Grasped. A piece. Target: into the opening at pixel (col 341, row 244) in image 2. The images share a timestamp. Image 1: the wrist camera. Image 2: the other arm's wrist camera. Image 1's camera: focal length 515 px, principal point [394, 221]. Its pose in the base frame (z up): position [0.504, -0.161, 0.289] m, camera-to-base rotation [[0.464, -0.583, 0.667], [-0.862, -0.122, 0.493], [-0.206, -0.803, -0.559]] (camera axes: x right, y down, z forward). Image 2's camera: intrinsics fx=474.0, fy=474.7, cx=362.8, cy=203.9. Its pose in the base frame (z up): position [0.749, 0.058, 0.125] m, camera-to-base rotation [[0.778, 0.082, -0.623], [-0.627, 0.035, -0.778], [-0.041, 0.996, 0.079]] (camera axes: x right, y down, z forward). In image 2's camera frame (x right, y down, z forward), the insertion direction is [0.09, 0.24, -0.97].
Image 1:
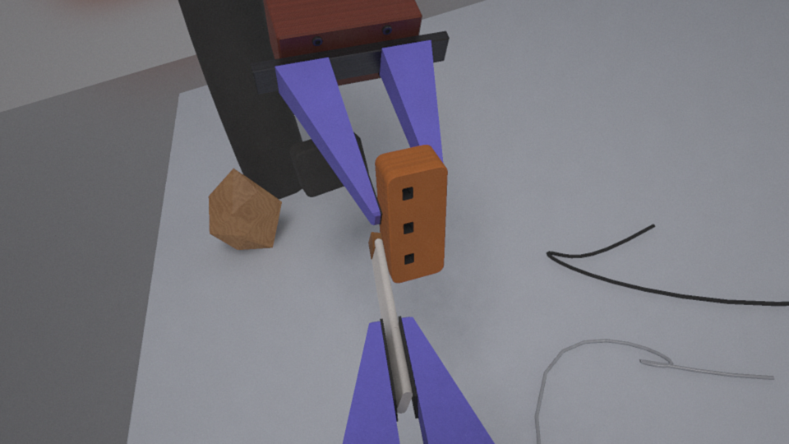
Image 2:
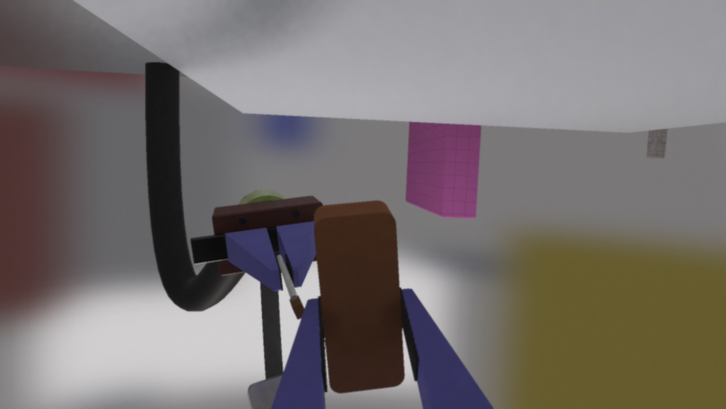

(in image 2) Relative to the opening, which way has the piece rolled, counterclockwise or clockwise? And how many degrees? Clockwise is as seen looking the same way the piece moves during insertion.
clockwise, 17°
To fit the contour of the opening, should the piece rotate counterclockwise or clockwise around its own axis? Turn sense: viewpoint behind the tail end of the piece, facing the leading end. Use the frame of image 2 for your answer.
counterclockwise
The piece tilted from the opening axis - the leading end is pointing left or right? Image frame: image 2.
right
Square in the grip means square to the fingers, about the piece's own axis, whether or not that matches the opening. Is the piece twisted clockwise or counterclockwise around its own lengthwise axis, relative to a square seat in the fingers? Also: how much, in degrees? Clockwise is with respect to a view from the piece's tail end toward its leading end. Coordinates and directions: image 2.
clockwise, 17°
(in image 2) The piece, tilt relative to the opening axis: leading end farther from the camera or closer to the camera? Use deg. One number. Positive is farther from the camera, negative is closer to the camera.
-6
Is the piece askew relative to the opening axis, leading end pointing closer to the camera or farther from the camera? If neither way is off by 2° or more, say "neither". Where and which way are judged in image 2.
closer
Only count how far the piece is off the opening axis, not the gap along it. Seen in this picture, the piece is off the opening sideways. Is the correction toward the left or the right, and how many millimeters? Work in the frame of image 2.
Toward the right, 14.8 mm
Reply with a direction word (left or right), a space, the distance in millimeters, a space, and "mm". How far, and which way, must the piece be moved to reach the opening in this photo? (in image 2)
right 14.8 mm
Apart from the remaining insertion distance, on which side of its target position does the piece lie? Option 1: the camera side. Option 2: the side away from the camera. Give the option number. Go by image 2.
2
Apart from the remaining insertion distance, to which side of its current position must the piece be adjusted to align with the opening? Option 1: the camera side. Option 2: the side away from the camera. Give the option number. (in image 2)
1
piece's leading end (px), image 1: [374, 237]
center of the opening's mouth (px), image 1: [409, 258]
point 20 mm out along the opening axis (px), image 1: [426, 292]
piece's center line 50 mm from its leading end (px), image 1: [393, 342]
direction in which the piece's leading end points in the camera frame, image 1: [-0.14, -0.58, 0.80]
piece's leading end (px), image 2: [299, 311]
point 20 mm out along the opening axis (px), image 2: [338, 227]
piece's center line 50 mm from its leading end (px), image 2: [285, 274]
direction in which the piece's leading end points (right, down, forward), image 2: [0.26, 0.14, -0.96]
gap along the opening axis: 11.8 mm
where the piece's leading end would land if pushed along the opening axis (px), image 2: [298, 327]
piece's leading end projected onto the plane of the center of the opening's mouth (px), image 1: [365, 218]
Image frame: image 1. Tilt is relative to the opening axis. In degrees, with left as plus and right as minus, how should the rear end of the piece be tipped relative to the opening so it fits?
-8°
